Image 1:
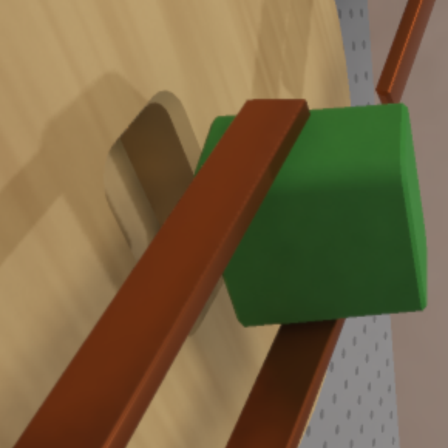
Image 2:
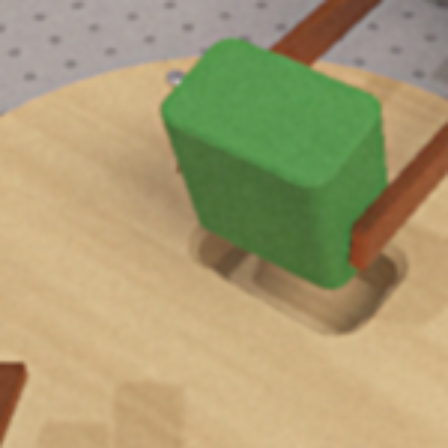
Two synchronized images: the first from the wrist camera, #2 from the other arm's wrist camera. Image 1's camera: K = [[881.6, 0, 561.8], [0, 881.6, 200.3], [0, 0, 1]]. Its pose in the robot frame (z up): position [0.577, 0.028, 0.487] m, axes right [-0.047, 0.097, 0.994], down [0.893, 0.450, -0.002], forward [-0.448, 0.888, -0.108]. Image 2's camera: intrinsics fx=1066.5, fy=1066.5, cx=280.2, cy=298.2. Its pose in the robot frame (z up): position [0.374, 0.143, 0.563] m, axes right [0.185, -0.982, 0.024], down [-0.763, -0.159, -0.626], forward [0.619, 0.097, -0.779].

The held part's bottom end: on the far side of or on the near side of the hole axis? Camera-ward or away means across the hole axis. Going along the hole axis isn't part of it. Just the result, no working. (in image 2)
far side

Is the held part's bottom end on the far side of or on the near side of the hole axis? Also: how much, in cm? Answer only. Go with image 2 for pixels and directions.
far side, 0.1 cm
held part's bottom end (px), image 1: [228, 224]
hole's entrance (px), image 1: [177, 216]
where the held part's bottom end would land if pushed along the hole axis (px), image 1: [179, 224]

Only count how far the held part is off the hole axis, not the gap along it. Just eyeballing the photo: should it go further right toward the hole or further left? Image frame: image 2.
It should go further right.
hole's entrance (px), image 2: [297, 254]
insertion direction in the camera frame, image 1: [-0.99, 0.00, 0.11]
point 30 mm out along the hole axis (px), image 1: [341, 217]

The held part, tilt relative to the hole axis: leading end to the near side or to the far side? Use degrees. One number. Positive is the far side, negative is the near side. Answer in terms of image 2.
+8.1

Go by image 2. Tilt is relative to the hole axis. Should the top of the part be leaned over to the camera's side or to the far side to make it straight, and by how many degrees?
To the far side, 8.1 degrees.
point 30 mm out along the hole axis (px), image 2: [303, 143]
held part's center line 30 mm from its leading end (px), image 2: [270, 117]
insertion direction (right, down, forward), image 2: [-0.02, 0.63, 0.78]
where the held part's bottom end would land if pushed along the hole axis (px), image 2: [292, 250]
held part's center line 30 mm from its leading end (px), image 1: [399, 210]

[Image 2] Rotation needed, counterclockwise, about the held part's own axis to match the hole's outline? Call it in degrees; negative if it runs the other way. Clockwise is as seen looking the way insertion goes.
0.0
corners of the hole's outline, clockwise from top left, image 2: [186, 248], [257, 180], [408, 259], [342, 337]
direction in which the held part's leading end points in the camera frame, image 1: [-0.99, 0.08, -0.09]
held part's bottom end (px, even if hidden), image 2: [293, 219]

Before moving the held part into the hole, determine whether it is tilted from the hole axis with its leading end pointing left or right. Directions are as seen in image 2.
right
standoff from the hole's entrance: 0.9 cm

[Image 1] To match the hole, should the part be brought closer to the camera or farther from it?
Closer

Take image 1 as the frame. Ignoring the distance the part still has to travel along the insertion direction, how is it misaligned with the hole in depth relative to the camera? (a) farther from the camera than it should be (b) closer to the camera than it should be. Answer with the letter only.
a
